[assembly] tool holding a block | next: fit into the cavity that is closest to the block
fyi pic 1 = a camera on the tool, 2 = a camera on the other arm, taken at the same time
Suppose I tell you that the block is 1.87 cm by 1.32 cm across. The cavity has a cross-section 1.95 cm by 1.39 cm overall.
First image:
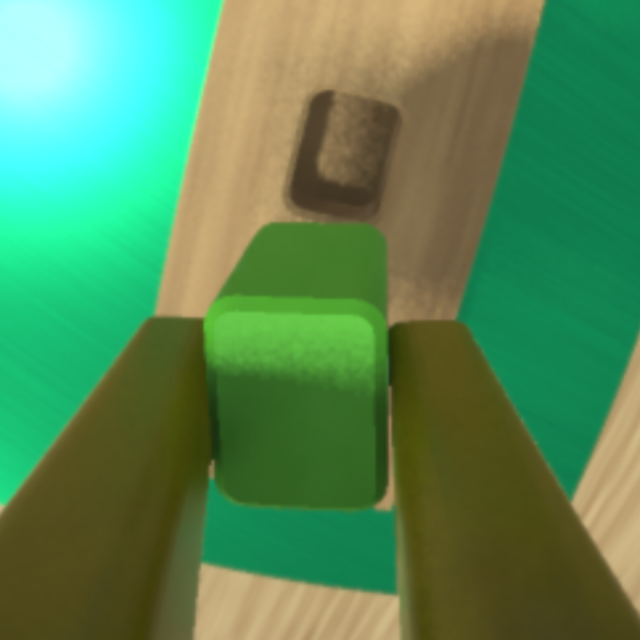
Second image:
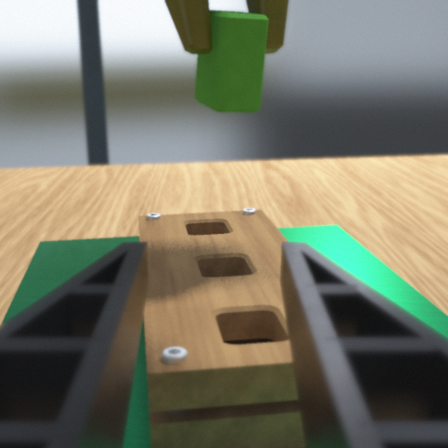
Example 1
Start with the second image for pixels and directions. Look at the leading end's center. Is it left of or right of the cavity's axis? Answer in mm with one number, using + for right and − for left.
1.6
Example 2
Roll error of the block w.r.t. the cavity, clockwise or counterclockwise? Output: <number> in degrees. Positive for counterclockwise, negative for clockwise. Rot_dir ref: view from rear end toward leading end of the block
14
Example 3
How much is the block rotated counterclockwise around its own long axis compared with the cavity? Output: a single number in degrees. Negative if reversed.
14
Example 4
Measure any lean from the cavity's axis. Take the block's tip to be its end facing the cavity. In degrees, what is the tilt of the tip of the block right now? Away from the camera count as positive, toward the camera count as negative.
+5°
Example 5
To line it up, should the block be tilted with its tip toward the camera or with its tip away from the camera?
Tilt it 5° with its tip toward the camera.
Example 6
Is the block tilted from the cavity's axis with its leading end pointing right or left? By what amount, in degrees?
Left, 6 degrees
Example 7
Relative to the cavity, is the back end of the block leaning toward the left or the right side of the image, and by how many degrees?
Toward the right side, 6 degrees
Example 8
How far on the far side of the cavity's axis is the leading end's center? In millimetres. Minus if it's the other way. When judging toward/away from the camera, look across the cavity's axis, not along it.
3.9
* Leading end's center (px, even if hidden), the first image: [321, 307]
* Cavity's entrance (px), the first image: [345, 159]
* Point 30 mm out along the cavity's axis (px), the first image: [348, 233]
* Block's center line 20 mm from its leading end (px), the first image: [301, 391]
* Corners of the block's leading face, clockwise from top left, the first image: [262, 227], [377, 229], [379, 381], [267, 379]
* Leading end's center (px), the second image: [226, 106]
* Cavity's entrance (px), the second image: [224, 264]
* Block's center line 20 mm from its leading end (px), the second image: [232, 29]
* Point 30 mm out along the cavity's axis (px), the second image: [221, 157]
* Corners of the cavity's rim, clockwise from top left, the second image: [196, 256], [243, 253], [254, 273], [202, 276]
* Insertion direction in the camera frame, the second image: [0.03, 0.97, 0.25]
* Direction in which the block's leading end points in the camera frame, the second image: [-0.07, 0.94, 0.33]
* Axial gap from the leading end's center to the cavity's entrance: 43.2 mm
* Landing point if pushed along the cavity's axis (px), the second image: [229, 260]
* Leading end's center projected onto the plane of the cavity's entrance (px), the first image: [325, 178]
